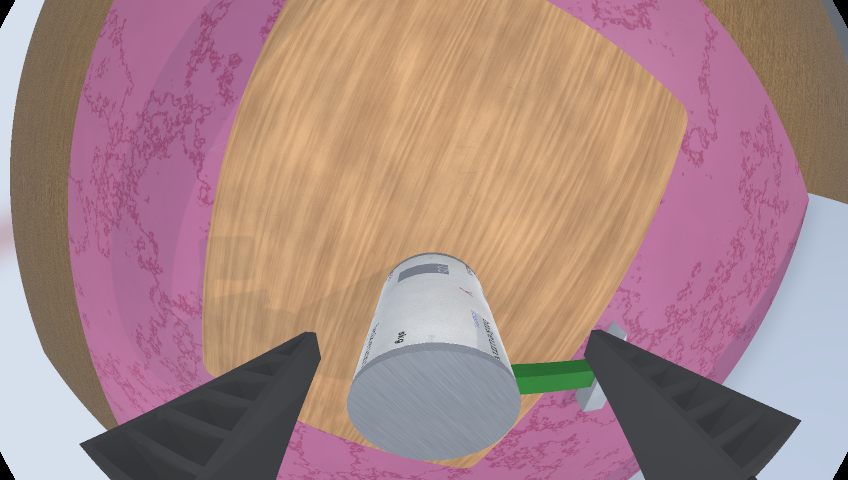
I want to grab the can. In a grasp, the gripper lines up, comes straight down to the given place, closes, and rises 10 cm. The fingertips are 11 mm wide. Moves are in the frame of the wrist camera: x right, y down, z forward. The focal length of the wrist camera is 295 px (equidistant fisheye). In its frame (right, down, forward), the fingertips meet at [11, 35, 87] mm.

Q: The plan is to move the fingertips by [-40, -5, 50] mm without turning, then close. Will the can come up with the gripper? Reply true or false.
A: false

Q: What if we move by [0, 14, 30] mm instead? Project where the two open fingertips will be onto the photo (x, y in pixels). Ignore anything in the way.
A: [344, 352] and [550, 351]

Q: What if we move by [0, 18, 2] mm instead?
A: [325, 391] and [577, 386]

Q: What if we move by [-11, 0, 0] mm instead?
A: [287, 342] and [558, 346]

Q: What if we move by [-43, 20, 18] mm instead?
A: [246, 363] and [456, 383]

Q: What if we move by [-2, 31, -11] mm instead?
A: [313, 440] and [582, 434]

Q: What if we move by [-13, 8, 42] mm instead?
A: [323, 329] and [515, 332]

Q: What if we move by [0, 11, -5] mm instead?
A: [316, 382] and [590, 377]

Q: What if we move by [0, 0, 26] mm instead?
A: [339, 324] and [556, 323]
